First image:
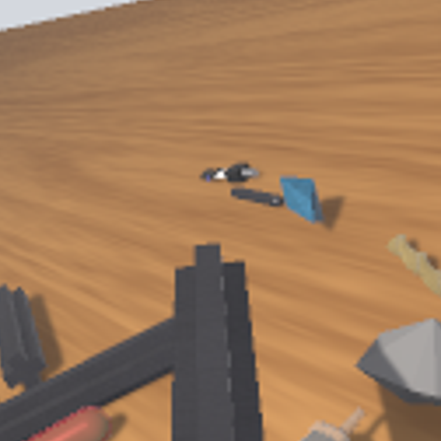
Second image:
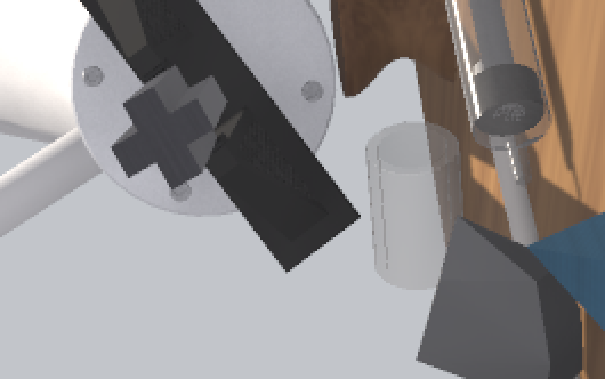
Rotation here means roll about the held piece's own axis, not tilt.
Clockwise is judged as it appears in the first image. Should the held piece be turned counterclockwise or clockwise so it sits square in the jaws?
clockwise
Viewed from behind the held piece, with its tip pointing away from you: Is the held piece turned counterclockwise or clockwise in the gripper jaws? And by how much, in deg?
counterclockwise, 8 deg
